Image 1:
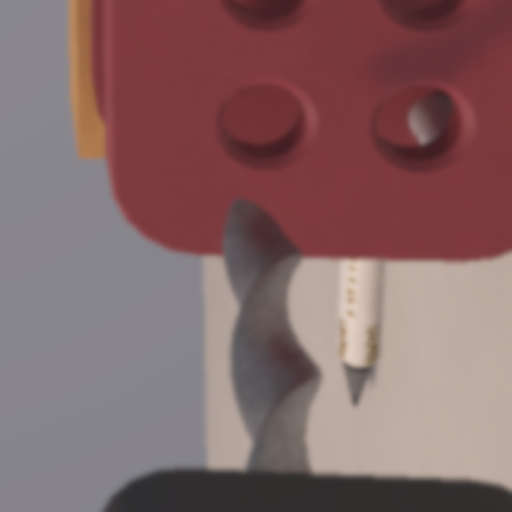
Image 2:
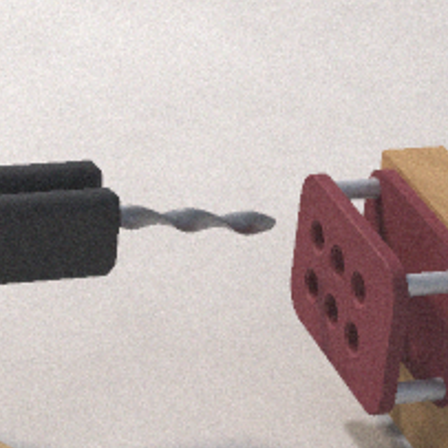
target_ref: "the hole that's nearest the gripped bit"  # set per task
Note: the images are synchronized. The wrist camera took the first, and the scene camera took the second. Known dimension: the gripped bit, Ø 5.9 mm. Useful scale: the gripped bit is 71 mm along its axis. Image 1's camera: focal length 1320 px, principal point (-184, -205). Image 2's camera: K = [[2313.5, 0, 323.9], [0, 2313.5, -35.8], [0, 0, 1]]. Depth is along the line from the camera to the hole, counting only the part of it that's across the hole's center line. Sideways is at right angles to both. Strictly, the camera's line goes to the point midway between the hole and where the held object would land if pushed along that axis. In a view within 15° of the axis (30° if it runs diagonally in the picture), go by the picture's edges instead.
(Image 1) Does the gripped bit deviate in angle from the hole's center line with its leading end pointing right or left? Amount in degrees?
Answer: 7° right

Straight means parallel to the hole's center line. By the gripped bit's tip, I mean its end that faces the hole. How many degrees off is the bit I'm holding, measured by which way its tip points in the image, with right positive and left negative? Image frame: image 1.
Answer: 7°

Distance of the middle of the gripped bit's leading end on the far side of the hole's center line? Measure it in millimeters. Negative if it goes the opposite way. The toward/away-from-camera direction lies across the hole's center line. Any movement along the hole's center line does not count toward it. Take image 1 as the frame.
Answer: 2.4

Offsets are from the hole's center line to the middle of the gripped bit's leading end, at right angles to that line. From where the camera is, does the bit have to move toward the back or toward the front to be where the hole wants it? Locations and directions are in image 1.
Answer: front

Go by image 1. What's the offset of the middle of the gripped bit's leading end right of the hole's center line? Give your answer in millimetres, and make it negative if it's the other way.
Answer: -3.7

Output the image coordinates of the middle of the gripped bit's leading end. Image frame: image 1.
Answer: (259, 226)

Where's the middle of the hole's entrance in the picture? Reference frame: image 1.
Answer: (266, 124)

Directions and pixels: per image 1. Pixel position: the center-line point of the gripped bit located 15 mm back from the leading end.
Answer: (272, 335)

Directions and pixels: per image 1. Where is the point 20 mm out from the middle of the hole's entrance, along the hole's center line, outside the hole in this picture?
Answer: (321, 247)

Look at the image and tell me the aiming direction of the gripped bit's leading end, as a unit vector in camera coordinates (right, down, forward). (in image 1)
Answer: [0.26, -0.20, 0.94]

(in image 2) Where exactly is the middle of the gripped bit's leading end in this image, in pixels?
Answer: (270, 224)

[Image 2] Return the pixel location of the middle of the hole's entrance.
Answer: (317, 237)

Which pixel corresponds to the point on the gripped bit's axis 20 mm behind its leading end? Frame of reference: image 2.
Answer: (193, 220)

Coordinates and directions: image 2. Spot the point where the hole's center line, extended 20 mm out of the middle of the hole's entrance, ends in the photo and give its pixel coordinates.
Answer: (239, 243)

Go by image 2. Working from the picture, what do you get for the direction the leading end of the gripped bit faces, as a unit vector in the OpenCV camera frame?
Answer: [0.90, 0.09, 0.43]

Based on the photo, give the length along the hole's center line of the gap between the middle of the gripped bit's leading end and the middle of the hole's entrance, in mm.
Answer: 11.0

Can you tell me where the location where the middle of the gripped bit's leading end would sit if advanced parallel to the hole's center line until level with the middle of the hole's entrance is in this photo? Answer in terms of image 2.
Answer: (312, 221)

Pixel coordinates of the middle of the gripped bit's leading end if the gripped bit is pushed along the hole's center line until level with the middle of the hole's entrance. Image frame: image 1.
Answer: (235, 161)

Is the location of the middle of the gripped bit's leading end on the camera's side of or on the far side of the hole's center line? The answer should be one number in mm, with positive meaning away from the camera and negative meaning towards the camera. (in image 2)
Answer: 1.8

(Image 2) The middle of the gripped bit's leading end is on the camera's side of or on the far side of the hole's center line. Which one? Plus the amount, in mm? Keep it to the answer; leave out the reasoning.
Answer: 1.8 mm to the far side
